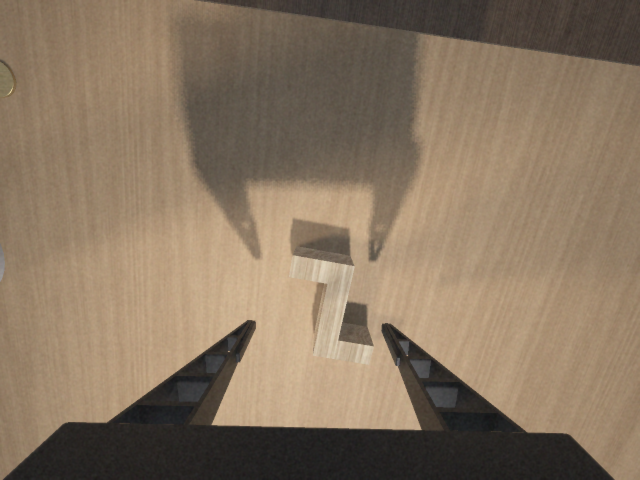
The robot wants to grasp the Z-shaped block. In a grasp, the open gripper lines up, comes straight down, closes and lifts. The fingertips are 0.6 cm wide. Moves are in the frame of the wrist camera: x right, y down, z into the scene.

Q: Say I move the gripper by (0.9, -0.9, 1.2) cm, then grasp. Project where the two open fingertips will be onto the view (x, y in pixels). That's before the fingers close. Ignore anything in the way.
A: (273, 305) and (390, 308)

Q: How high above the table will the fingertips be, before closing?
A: 3.0 cm

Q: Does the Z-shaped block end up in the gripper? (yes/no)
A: no
